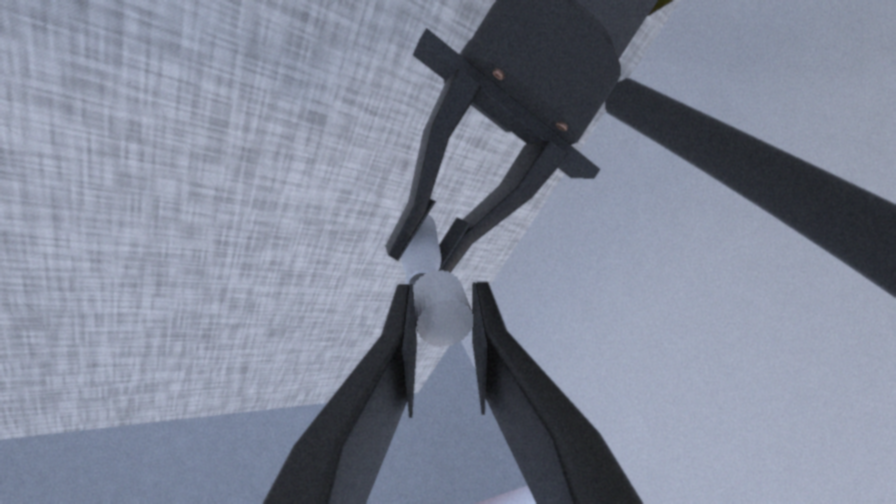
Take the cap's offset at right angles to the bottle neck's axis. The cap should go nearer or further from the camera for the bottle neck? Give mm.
Further, 3.4 mm.
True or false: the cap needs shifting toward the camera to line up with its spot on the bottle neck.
False
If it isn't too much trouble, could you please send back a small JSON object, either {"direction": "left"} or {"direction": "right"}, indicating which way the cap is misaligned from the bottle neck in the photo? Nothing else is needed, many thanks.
{"direction": "right"}
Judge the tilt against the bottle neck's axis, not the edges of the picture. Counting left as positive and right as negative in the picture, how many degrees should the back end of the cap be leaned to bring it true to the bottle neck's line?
5.1°
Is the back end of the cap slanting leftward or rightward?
It slants rightward.
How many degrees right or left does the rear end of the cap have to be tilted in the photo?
5.1° left.
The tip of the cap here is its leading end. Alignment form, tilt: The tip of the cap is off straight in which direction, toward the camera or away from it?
The tip is off straight by 4.6° toward the camera.
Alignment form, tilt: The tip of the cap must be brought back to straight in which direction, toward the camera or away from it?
The tip must be brought back 4.6° away from the camera.
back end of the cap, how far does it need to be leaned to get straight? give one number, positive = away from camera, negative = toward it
-4.6°
